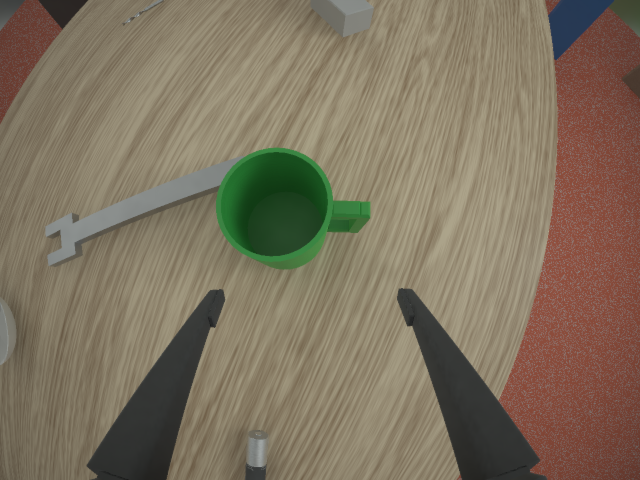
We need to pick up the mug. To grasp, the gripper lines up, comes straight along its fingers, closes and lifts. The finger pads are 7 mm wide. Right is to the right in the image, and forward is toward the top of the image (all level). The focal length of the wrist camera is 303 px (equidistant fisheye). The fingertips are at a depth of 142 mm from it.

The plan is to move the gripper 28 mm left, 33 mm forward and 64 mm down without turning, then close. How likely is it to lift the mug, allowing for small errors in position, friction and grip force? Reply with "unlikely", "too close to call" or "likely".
unlikely

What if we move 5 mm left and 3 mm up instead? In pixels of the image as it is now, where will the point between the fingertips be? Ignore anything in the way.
[299, 295]

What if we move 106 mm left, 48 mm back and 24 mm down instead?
[142, 363]

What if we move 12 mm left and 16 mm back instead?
[285, 328]
